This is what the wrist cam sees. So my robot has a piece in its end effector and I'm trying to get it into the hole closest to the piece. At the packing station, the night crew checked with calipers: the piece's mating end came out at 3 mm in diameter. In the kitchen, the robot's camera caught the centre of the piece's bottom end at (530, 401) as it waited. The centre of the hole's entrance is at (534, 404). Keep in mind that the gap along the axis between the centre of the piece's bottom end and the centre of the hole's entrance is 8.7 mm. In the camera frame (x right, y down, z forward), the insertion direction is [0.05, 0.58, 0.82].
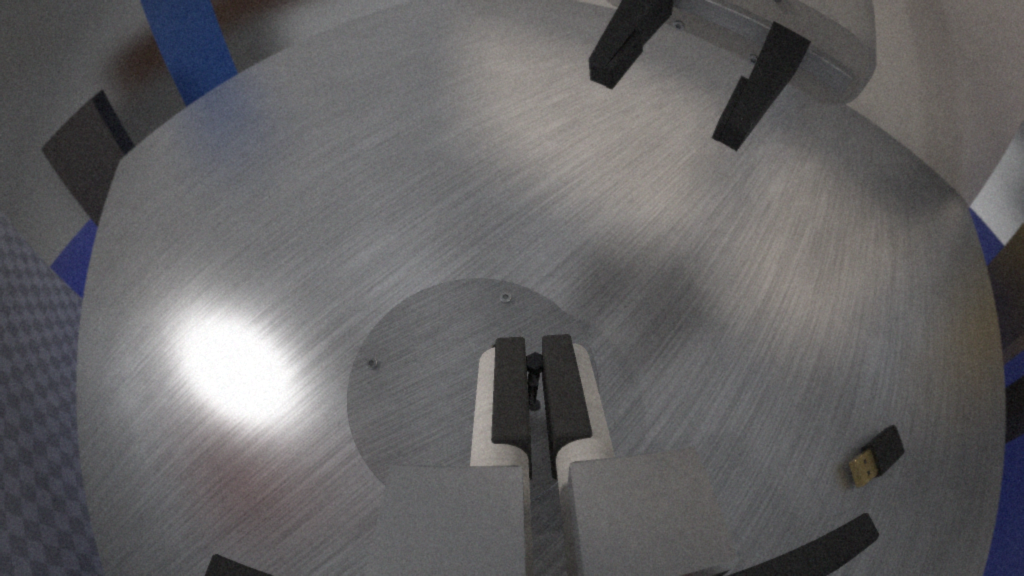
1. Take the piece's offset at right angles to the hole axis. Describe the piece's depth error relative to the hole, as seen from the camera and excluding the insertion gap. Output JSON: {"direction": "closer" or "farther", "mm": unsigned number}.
{"direction": "closer", "mm": 2}
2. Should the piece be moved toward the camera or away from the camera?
away from the camera
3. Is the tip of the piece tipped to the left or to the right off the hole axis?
Left
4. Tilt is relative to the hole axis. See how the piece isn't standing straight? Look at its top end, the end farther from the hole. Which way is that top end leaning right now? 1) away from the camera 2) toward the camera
1
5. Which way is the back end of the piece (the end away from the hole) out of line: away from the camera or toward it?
Away from the camera
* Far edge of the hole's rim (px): (534, 398)
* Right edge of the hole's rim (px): (540, 404)
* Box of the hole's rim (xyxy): [527, 398, 540, 410]
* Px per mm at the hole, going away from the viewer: 3.1
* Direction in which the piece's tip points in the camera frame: [-0.01, 0.67, 0.74]
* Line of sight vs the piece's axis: 25.0 degrees
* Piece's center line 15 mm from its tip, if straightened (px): (530, 382)
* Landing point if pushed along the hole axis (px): (530, 409)
